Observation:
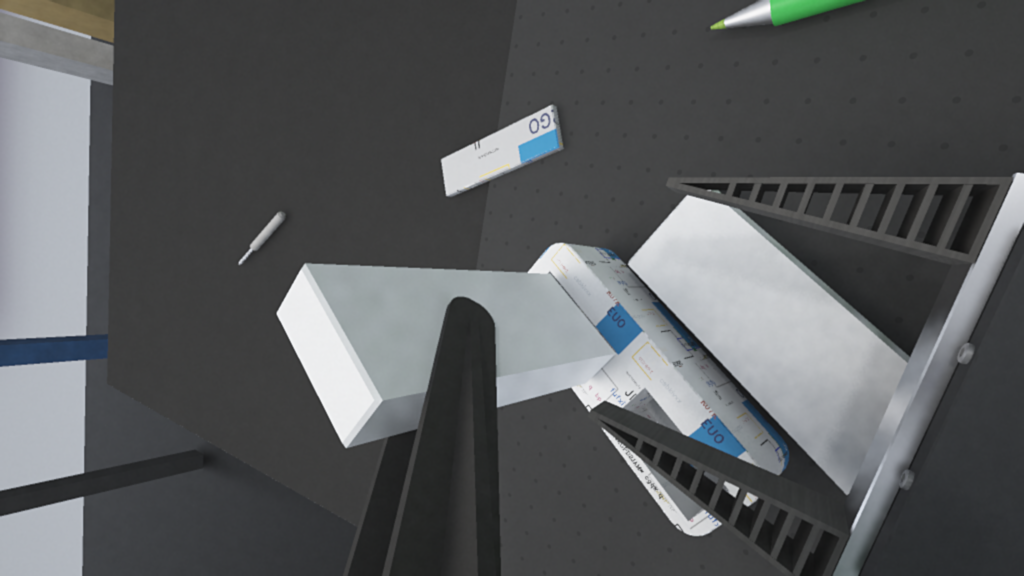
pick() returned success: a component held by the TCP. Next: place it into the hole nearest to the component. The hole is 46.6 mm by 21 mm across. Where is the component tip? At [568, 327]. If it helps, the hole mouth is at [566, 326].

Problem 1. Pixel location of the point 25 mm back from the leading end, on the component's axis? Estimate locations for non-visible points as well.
[534, 330]

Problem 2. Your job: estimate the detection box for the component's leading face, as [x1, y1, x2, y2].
[528, 277, 613, 379]

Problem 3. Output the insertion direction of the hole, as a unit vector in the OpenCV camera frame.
[0.62, -0.01, 0.79]

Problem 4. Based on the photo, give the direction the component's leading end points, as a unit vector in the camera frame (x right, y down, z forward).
[0.61, -0.01, 0.79]

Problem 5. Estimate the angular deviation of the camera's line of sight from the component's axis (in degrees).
32

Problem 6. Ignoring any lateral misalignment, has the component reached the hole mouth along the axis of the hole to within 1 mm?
No

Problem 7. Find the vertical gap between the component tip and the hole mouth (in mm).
2.8

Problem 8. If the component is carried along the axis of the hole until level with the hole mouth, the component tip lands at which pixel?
[572, 326]

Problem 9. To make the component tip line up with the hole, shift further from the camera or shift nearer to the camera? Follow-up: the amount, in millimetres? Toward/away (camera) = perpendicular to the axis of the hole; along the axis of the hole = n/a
3.0 mm further

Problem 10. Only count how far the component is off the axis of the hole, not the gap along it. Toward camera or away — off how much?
3.0 mm toward the camera.

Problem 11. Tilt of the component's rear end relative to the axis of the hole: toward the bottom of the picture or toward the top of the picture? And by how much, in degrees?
0°
